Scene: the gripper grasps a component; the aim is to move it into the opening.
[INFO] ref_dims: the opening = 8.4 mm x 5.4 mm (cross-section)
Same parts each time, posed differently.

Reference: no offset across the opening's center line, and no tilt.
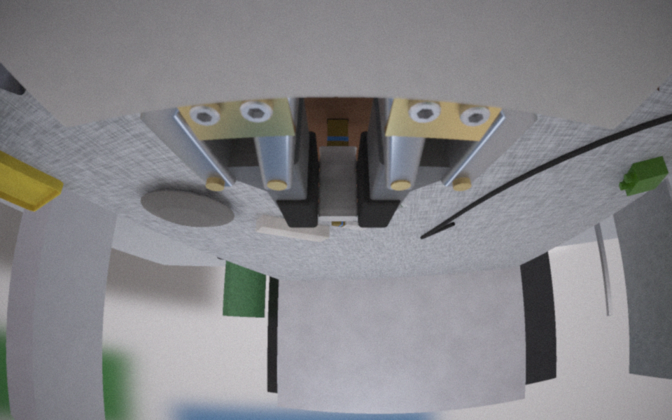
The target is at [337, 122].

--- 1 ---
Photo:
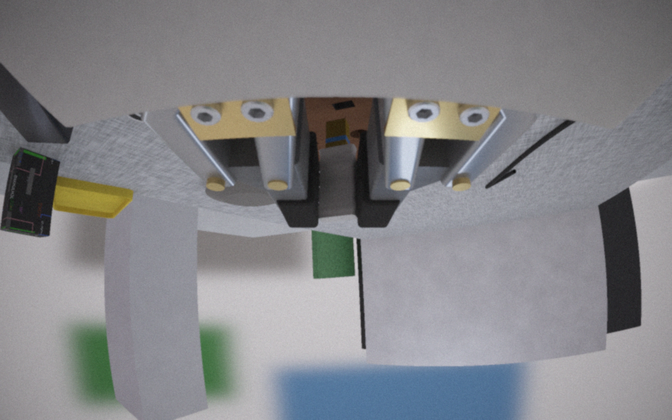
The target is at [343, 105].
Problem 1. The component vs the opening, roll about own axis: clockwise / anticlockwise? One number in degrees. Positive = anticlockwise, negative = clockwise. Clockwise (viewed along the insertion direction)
+2
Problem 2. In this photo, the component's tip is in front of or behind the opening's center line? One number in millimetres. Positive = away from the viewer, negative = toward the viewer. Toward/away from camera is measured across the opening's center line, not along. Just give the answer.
+1
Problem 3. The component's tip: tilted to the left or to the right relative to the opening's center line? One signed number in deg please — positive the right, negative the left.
+2
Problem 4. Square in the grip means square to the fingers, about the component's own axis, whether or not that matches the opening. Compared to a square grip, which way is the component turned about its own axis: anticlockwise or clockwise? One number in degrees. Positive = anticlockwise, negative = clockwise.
+19
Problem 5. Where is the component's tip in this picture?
[337, 123]
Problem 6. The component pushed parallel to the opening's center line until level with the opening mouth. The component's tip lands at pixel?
[336, 106]
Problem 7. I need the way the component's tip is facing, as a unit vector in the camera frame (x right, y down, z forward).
[0.00, -0.94, 0.35]

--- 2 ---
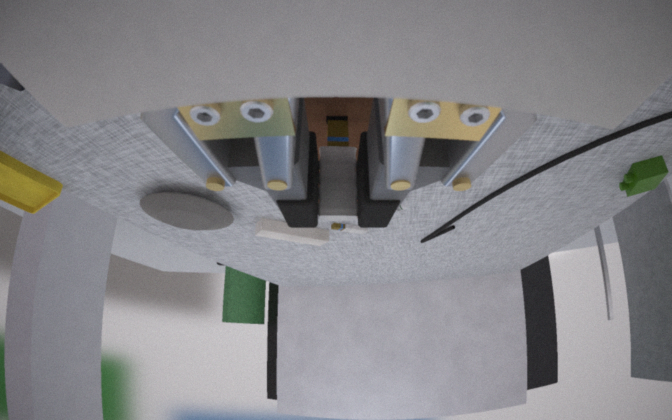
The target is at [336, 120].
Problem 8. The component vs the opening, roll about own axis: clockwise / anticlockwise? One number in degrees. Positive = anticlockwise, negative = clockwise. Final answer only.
-3
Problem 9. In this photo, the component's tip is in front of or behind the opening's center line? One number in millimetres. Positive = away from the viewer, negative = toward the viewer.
+1
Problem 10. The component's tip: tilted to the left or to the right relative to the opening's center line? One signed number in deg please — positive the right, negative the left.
0
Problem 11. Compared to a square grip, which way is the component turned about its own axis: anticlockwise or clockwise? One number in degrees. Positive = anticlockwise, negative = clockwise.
-3
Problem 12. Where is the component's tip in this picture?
[337, 124]
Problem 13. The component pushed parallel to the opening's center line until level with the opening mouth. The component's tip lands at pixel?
[337, 122]
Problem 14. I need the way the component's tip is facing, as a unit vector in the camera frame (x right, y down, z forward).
[0.00, -0.93, 0.37]

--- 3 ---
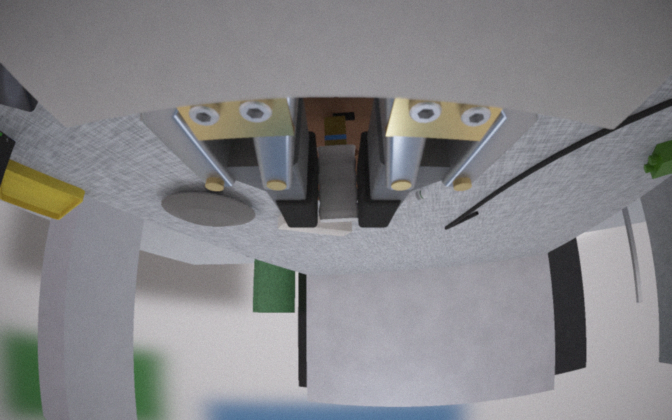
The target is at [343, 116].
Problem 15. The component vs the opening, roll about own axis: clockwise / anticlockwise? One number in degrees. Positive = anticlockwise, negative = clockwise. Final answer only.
-2
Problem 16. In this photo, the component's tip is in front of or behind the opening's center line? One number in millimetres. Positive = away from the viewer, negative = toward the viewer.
0
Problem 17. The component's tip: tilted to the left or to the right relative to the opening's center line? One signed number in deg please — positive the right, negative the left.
-2
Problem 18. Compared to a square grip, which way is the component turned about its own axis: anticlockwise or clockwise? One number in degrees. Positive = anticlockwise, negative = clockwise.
+4
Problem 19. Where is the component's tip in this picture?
[334, 119]
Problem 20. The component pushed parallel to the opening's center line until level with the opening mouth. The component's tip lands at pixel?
[334, 117]
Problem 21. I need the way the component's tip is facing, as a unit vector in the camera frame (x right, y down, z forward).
[-0.04, -0.97, 0.25]

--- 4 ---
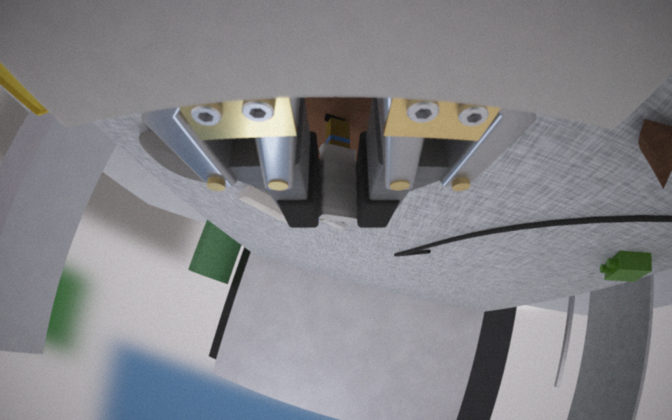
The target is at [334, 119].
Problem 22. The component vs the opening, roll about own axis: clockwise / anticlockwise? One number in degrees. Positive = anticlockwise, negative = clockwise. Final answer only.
-15
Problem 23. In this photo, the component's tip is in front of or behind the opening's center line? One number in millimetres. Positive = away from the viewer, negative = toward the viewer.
-1
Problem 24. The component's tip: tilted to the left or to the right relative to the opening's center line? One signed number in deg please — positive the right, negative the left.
-16
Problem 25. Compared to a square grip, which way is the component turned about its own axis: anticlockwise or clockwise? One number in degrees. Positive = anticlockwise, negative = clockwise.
-23
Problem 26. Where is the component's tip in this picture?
[337, 123]
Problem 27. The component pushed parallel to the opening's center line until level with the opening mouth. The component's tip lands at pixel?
[338, 120]
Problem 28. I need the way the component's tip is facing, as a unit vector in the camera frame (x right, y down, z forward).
[0.00, -0.94, 0.35]

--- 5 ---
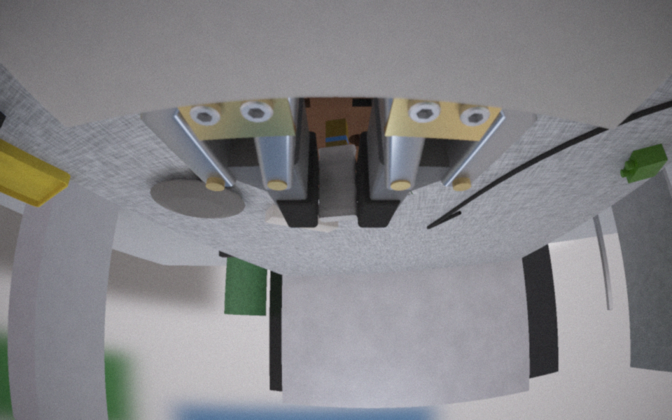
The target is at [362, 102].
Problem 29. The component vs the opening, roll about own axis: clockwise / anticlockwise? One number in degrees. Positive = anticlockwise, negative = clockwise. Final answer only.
+12
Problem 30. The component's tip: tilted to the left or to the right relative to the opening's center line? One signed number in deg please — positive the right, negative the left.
0
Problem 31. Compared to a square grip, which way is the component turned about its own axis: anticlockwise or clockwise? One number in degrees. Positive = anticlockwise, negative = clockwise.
+12
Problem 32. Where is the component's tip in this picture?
[336, 122]
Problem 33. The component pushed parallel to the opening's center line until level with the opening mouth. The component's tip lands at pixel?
[336, 102]
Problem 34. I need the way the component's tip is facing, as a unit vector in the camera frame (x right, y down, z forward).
[-0.01, -0.94, 0.34]

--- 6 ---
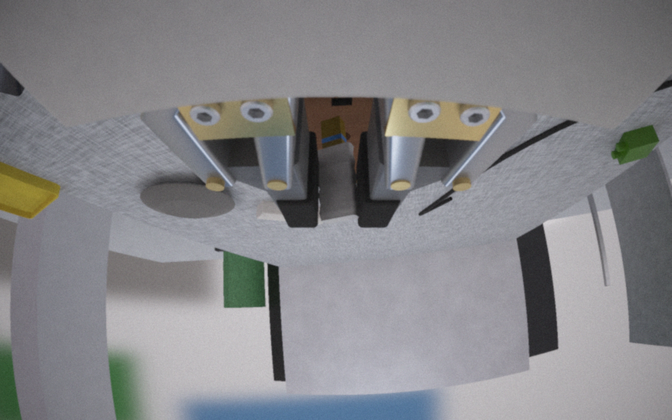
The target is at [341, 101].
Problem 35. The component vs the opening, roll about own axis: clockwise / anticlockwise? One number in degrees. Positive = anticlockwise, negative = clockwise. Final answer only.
+25
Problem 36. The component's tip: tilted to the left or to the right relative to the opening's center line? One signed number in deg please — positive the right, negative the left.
0
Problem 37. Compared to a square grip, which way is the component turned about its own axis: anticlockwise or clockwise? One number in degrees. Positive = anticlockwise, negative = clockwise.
+25
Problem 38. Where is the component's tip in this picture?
[332, 121]
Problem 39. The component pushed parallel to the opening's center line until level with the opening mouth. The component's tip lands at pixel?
[331, 102]
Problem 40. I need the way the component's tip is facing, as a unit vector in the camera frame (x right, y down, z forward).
[-0.07, -0.95, 0.30]

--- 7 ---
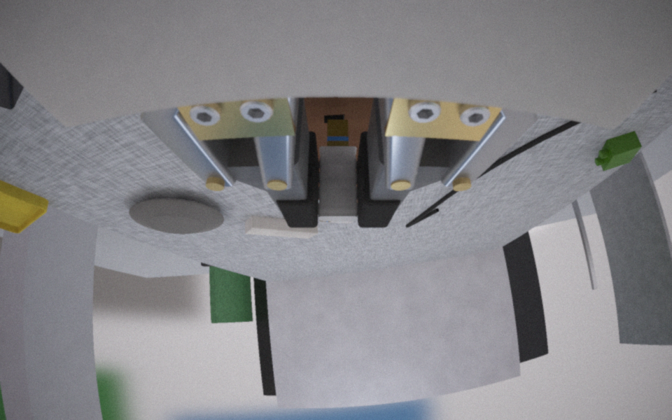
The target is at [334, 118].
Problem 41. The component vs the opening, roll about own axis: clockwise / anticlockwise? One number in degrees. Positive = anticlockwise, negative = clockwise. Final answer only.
+3
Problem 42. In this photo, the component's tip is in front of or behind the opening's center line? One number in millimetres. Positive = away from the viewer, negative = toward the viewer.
-4
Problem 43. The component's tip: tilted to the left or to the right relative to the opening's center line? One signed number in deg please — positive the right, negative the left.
+6
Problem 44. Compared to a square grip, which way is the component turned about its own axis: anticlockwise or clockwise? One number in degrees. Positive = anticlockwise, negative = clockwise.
0
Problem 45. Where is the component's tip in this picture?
[337, 123]
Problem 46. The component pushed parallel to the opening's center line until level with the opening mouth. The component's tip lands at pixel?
[336, 112]
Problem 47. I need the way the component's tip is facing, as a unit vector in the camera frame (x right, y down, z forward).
[0.00, -0.94, 0.35]
